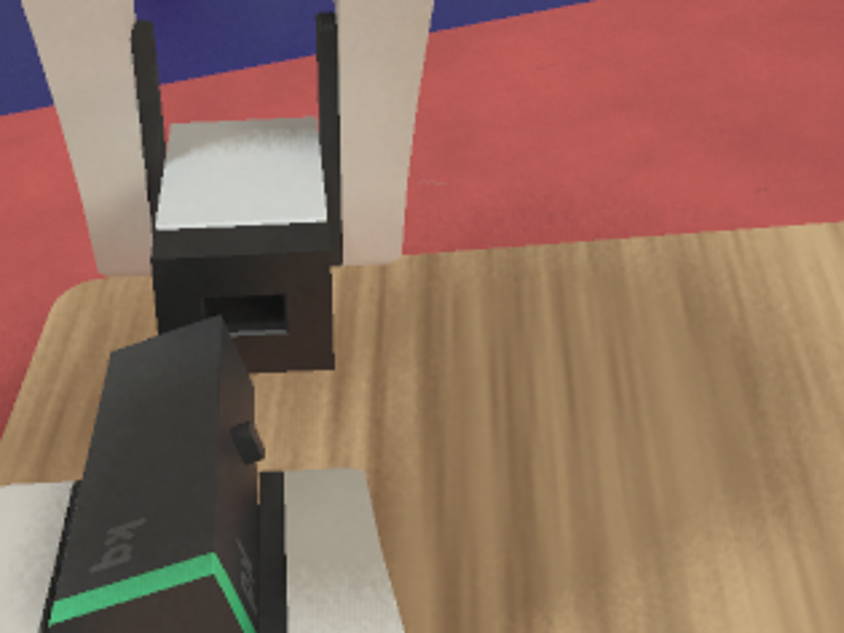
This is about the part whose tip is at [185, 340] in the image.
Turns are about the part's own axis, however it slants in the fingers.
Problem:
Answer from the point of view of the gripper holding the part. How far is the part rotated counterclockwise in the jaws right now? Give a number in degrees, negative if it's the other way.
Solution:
+18
